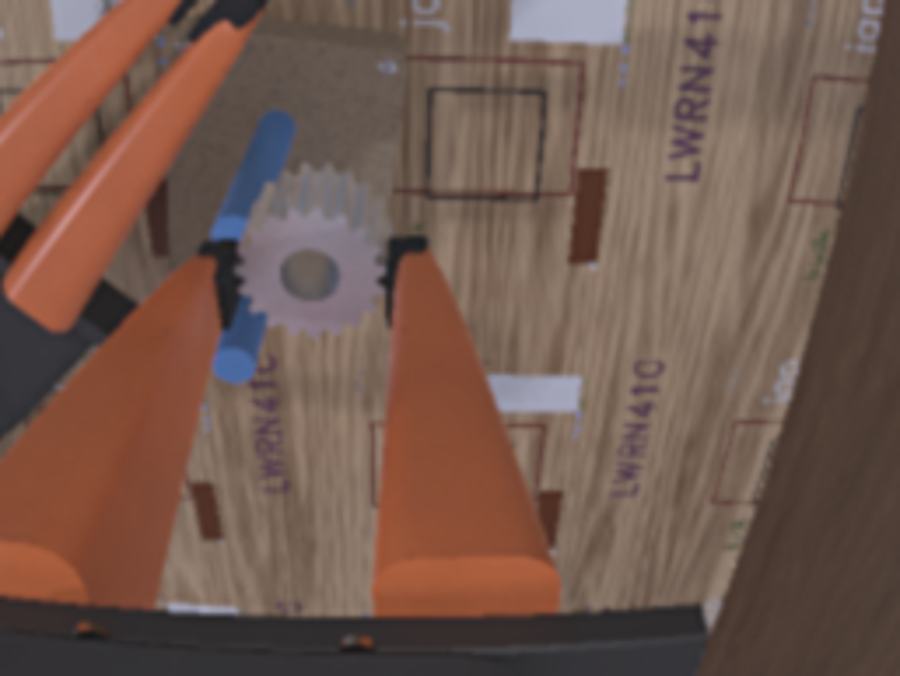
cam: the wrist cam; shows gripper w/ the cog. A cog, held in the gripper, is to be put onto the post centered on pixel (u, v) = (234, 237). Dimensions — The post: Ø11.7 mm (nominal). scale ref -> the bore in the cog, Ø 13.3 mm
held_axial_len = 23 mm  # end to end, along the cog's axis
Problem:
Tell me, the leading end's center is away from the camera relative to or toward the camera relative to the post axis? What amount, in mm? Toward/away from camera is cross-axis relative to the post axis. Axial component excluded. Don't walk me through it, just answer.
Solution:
Toward, 10.5 mm

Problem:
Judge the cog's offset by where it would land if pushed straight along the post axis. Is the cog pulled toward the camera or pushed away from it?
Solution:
pulled

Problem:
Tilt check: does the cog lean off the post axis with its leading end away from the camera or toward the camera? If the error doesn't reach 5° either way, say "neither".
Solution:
neither

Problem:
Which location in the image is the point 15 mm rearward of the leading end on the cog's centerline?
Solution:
(313, 258)

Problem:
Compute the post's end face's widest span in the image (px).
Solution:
48 px

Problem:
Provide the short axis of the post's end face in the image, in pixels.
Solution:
41 px

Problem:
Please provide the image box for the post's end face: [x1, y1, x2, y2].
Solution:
[211, 216, 258, 258]

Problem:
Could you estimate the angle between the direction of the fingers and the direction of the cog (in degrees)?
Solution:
0°

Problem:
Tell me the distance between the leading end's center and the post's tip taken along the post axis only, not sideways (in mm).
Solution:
1.3 mm

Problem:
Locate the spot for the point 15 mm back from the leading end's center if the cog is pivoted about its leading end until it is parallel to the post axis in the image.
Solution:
(313, 258)
